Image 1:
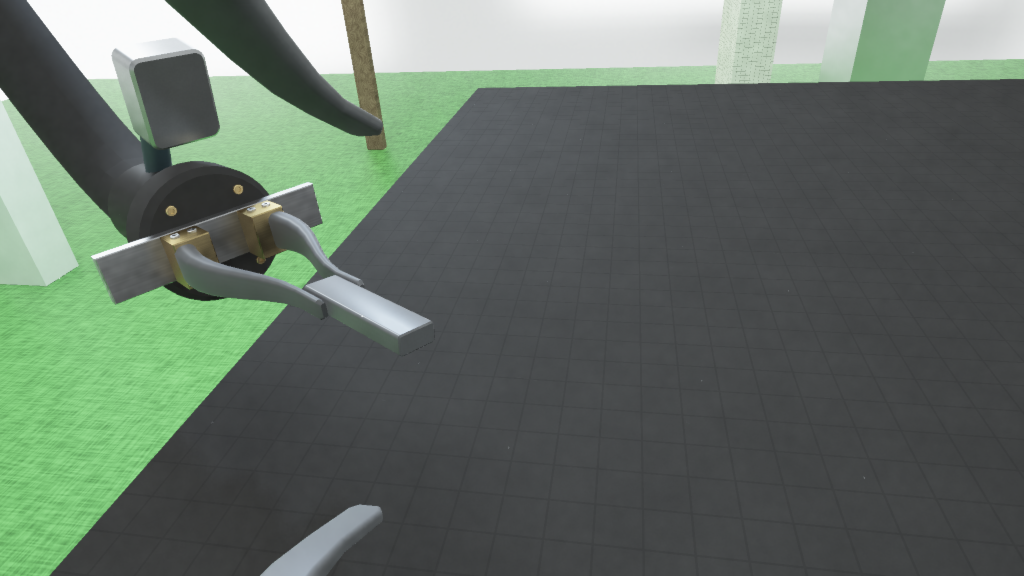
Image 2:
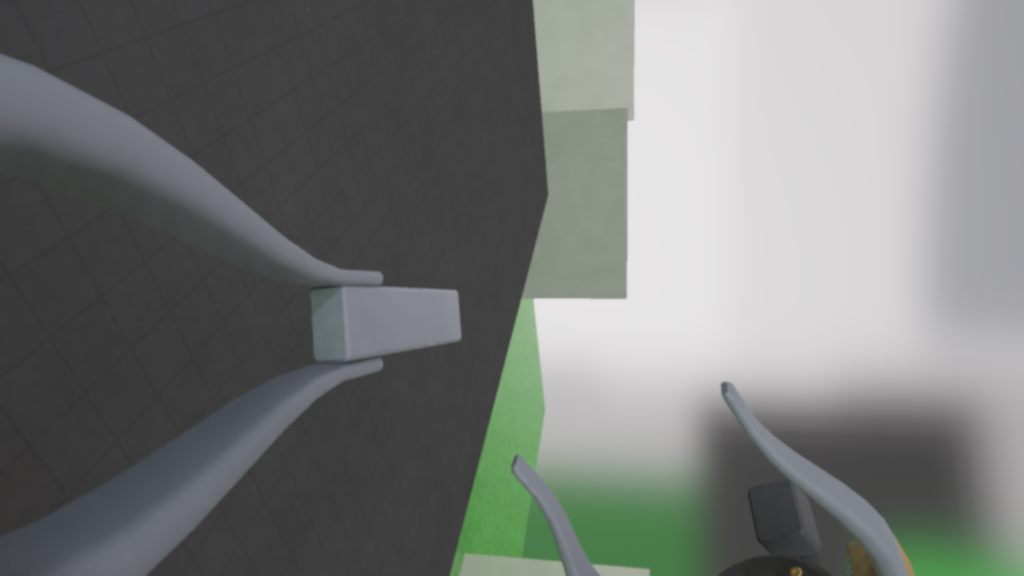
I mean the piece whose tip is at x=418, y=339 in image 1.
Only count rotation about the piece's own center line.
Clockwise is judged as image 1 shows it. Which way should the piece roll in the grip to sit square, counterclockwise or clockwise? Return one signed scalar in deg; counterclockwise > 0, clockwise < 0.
5

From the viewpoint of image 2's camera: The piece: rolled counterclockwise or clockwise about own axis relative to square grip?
counterclockwise

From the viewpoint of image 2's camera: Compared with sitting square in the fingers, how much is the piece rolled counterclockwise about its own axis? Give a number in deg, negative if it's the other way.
5

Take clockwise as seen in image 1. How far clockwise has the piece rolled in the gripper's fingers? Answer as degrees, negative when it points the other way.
5
